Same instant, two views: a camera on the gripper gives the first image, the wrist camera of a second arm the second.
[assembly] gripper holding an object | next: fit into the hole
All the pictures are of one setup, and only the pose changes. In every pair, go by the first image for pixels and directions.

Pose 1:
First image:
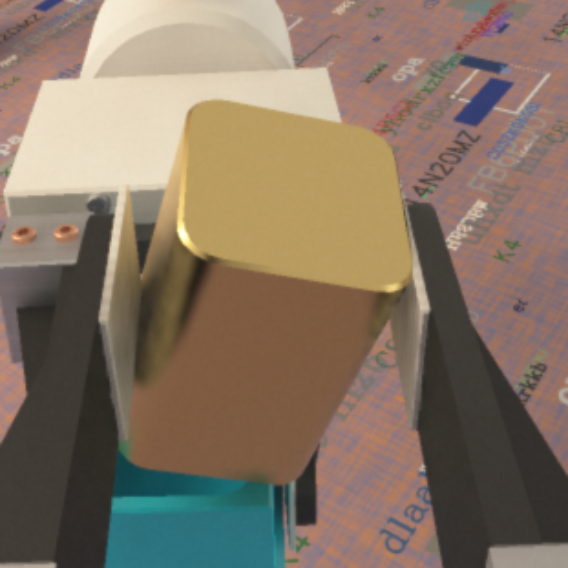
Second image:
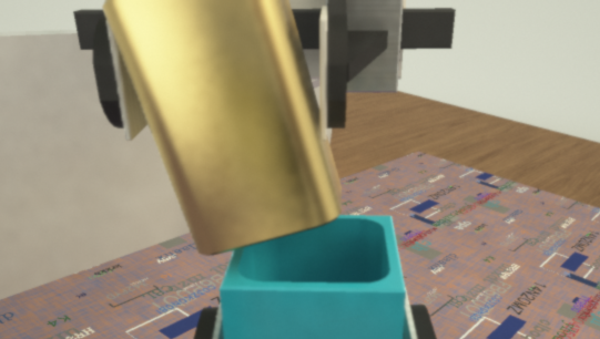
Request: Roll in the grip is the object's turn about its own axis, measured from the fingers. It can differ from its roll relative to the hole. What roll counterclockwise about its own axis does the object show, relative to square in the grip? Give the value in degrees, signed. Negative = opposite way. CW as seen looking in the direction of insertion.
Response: -1
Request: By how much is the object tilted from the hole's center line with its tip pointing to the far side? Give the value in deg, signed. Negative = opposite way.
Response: 9
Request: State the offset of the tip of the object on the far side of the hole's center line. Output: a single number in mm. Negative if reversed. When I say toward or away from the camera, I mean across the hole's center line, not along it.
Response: -2
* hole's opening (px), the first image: (162, 414)
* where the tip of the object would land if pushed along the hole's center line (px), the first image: (215, 416)
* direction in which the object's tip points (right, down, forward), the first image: [-0.26, 0.73, 0.63]

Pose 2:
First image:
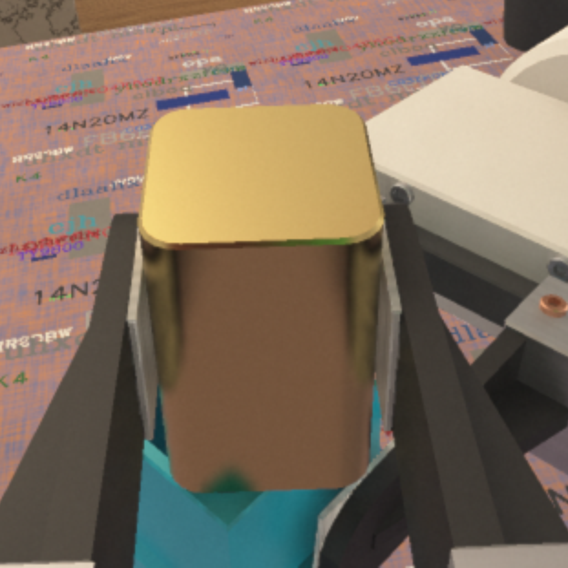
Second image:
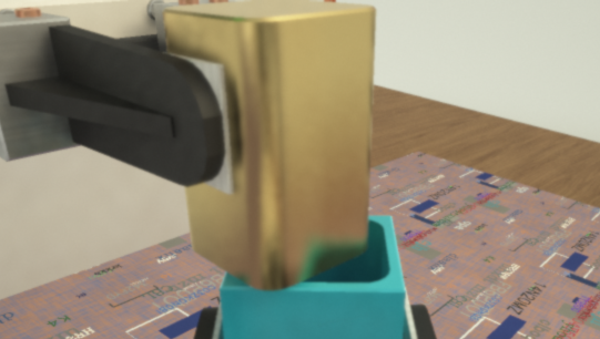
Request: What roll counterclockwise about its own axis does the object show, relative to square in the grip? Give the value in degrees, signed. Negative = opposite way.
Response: 0
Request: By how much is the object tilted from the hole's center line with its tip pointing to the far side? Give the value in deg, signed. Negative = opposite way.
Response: 0
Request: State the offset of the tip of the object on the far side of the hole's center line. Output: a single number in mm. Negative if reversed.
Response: -4
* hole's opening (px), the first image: (227, 388)
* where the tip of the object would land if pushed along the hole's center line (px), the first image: (267, 410)
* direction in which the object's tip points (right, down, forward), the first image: [0.03, 0.82, 0.56]
